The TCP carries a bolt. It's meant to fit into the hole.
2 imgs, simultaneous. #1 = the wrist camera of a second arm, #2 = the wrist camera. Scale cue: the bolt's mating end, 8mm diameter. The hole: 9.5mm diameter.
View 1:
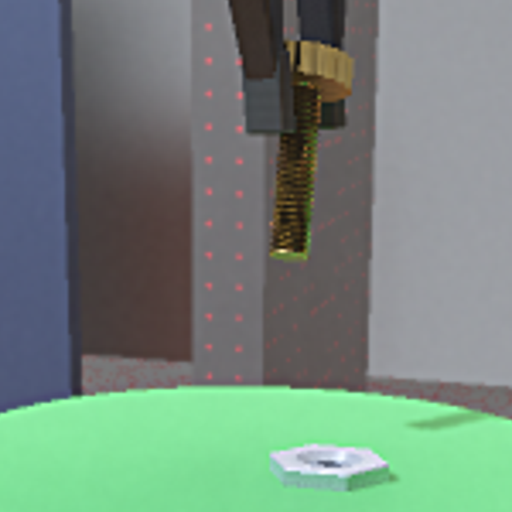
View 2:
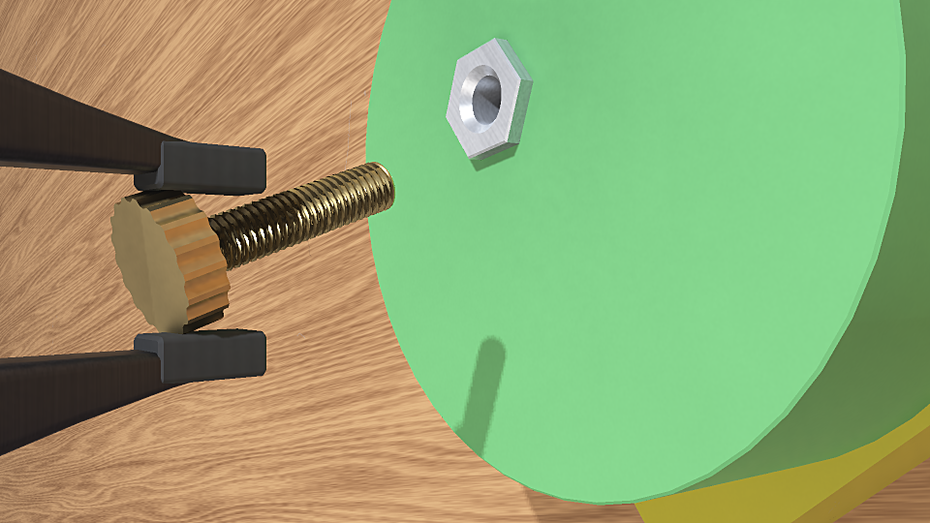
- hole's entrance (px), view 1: (329, 458)
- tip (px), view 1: (289, 257)
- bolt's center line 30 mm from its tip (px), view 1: (301, 104)
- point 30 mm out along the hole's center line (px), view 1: (333, 299)
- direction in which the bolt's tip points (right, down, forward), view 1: [-0.08, 1.00, 0.02]
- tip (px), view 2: (379, 185)
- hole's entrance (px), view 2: (479, 99)
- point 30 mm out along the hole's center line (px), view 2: (342, 81)
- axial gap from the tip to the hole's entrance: 34 mm
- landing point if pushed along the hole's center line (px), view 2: (543, 194)
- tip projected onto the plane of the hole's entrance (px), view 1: (286, 426)

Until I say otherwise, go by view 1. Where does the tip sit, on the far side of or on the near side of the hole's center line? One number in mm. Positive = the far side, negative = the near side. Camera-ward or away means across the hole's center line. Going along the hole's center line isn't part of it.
25

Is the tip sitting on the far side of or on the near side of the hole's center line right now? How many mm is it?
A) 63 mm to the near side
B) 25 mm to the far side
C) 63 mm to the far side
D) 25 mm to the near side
B

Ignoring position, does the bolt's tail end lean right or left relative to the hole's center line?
right

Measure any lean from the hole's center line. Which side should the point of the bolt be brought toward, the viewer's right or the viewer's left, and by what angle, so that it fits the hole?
The viewer's right, 3°

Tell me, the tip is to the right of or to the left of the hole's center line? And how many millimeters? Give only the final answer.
left, 8 mm

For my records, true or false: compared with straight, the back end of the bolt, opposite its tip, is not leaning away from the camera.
False

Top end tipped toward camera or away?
away

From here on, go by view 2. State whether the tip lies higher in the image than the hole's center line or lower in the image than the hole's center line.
lower

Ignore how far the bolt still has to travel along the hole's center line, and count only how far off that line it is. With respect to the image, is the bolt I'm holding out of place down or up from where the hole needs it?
down
